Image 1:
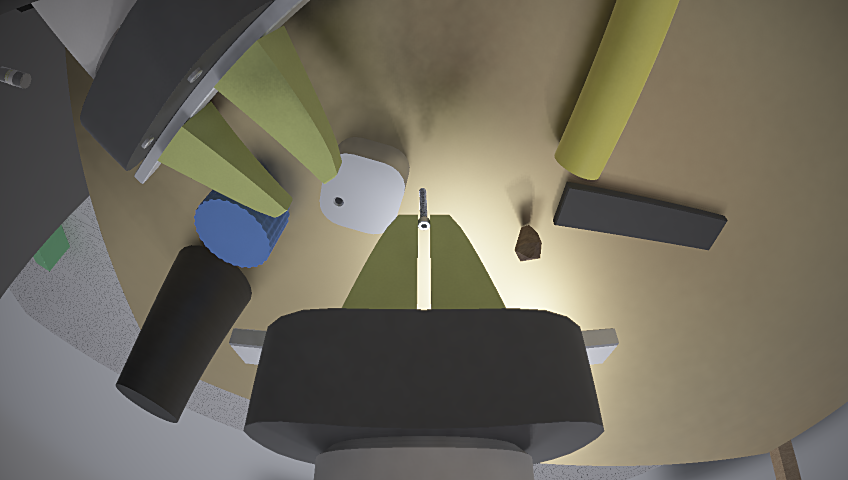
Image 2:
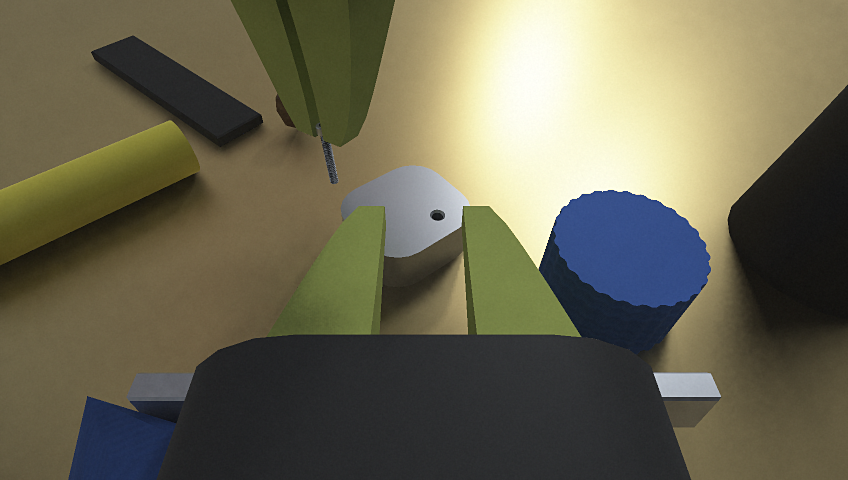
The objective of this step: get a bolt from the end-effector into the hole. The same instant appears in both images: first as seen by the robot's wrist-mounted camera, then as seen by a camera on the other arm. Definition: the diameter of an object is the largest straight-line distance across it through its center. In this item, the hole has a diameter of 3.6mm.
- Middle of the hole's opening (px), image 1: [338, 201]
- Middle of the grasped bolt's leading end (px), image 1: [422, 190]
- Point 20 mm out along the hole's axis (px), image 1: [325, 230]
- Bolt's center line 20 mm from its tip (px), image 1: [423, 221]
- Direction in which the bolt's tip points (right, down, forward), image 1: [-0.03, -0.69, 0.73]
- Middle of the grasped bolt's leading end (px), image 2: [334, 181]
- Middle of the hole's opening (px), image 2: [437, 215]
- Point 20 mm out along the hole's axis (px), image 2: [441, 169]
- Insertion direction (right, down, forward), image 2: [-0.03, 0.65, 0.76]
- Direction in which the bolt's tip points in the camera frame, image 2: [0.05, 0.73, 0.69]
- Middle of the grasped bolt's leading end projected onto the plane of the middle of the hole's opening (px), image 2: [334, 182]
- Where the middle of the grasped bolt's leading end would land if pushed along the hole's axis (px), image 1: [422, 190]
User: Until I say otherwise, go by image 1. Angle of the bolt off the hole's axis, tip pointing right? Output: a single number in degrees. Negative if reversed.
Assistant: -7.5
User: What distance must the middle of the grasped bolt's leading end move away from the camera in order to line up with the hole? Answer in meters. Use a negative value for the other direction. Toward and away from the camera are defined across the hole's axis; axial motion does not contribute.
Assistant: +0.020
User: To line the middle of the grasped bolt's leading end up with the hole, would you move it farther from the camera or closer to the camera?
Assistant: Farther
